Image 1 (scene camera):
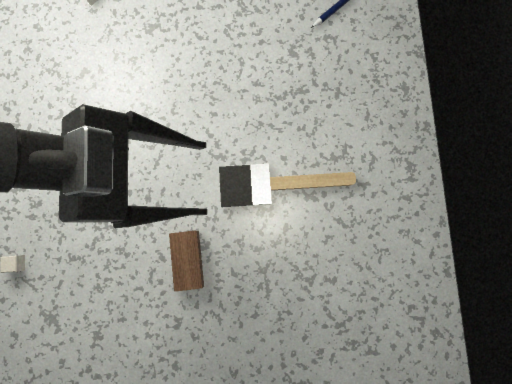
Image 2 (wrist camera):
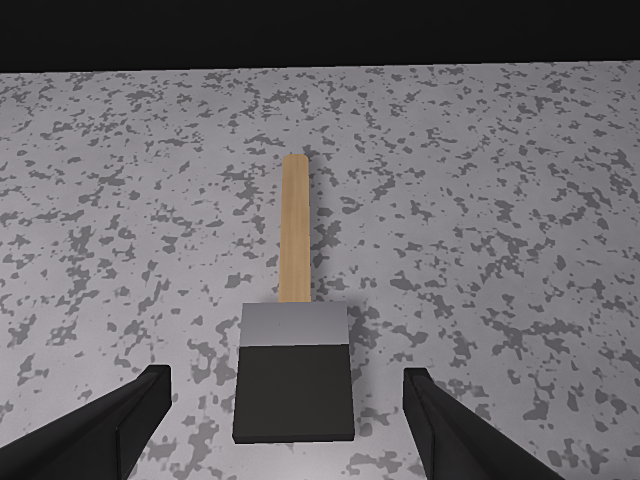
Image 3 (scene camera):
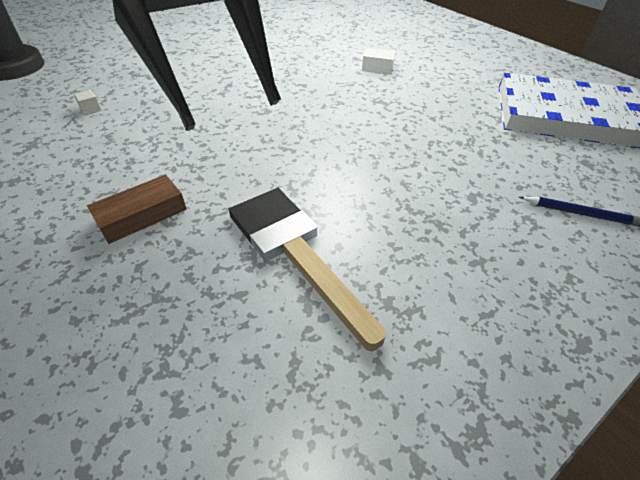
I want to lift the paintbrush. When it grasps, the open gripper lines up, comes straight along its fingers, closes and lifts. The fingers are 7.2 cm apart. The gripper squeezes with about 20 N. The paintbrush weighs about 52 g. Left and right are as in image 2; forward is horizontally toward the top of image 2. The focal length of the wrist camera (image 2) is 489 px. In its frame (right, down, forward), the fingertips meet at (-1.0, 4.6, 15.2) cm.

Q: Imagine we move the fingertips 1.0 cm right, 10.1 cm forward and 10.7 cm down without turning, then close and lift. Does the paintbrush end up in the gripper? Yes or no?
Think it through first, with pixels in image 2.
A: Open fingertips: (259, 293) and (377, 294)
Their height above the table: -0.9 cm
Way in: a finger hits the paintbrush at (249, 320).
Answer: No
